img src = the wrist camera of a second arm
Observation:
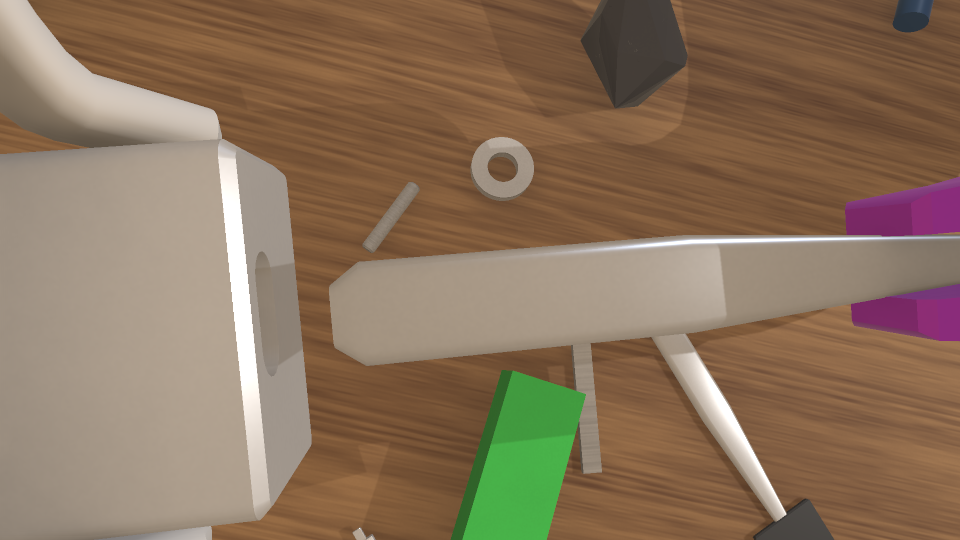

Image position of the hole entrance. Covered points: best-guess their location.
(267, 313)
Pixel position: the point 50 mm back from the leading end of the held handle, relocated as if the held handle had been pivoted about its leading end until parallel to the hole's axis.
(689, 283)
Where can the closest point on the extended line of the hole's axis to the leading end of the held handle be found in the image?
(338, 307)
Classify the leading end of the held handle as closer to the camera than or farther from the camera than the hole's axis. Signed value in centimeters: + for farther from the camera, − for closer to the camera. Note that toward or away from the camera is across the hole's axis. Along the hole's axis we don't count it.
-0.50
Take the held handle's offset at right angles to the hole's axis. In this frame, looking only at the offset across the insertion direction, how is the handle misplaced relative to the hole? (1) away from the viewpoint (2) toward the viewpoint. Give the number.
2
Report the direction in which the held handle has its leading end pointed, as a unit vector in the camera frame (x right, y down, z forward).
[-0.99, 0.08, -0.11]
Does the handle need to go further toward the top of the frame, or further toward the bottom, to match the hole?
Further toward the top
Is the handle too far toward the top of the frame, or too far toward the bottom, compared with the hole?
Too far toward the bottom
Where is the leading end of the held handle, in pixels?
(332, 316)
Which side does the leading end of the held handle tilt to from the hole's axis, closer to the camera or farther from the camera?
Closer
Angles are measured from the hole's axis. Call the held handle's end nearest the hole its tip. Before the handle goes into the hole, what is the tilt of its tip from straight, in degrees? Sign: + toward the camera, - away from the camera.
+2°
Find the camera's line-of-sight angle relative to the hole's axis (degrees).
74°
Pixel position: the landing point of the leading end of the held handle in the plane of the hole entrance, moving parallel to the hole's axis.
(257, 323)
